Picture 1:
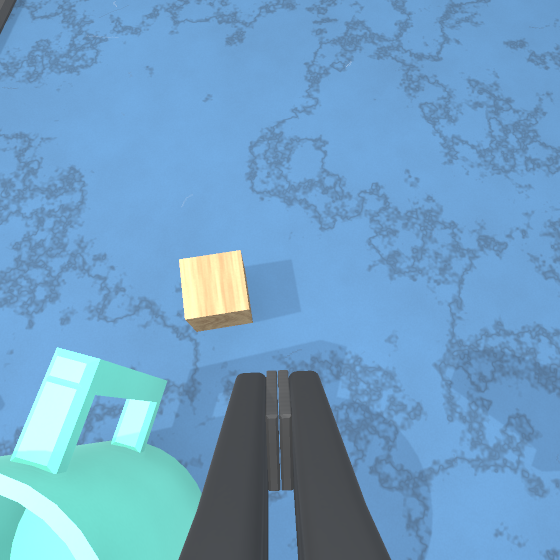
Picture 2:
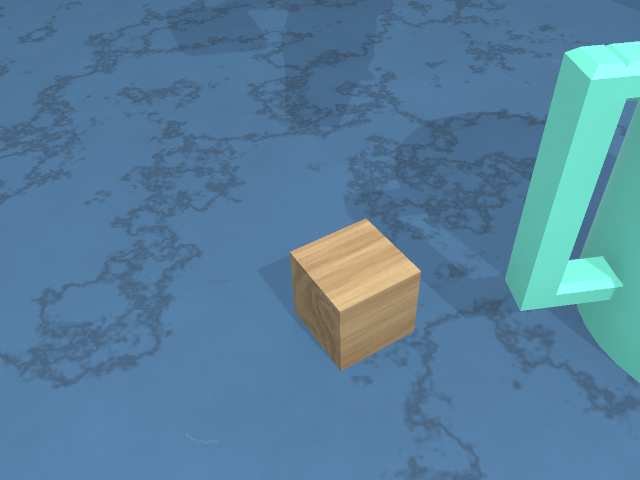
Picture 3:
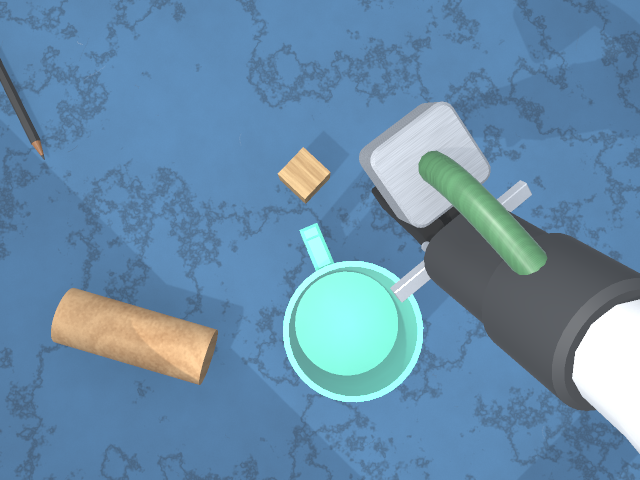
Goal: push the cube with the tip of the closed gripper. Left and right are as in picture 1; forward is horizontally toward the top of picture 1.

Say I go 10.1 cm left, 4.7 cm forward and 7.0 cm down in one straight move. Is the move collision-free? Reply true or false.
false
